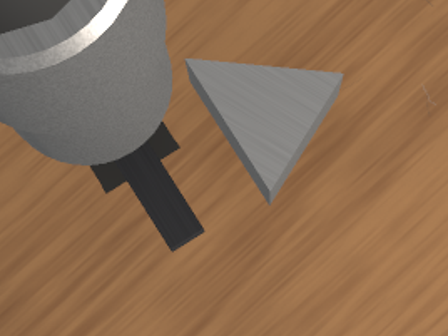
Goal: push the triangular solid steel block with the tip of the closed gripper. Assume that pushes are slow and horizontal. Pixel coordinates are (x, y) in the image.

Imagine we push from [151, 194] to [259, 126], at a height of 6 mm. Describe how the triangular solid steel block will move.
It slides along with almost no turn.
